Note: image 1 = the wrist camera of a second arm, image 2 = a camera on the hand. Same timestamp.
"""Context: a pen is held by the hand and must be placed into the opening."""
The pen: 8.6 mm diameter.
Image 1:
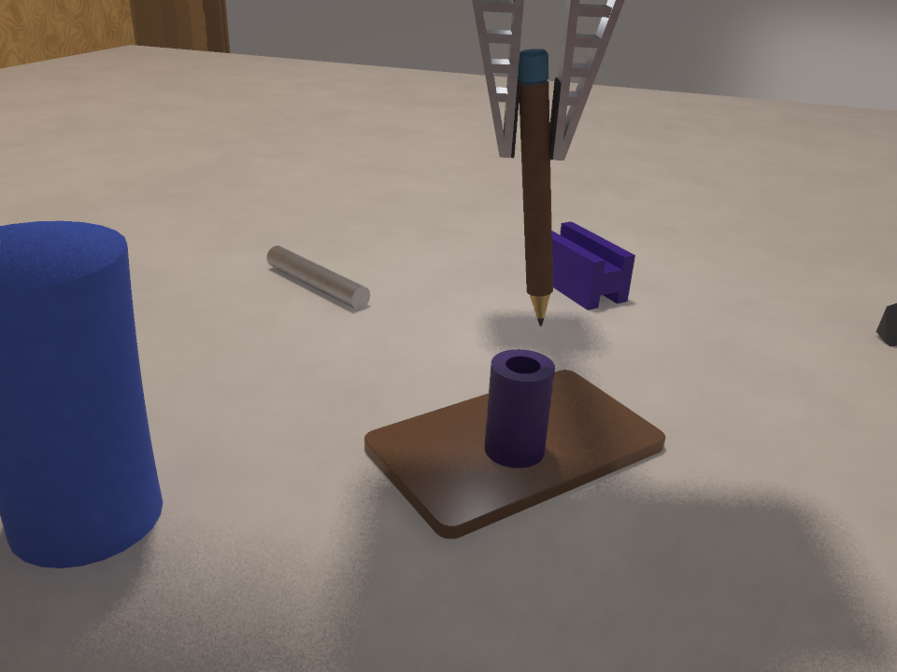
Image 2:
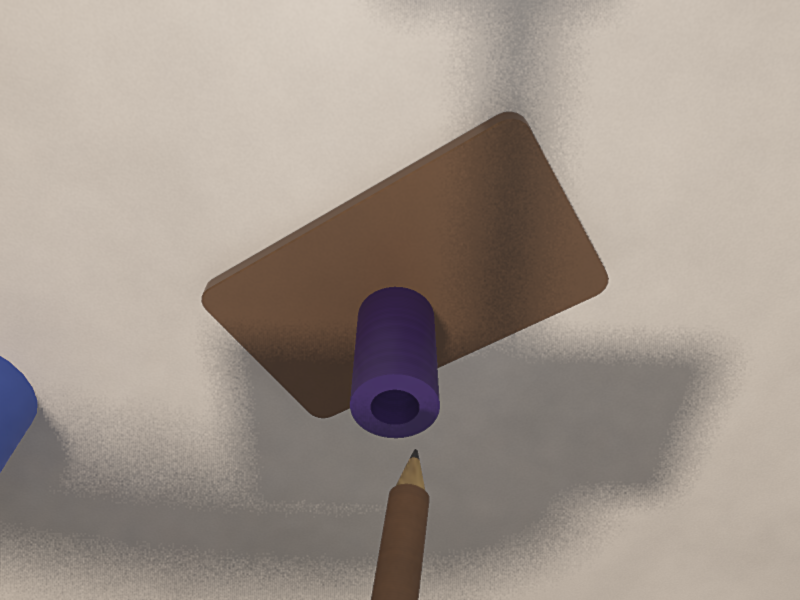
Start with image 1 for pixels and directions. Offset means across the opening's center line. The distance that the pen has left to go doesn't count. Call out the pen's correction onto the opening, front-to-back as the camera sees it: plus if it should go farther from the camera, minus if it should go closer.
-2 mm

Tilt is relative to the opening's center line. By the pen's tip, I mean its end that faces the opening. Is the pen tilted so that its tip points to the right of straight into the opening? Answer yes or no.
yes

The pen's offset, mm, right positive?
5 mm

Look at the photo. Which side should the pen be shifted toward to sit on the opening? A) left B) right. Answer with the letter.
A
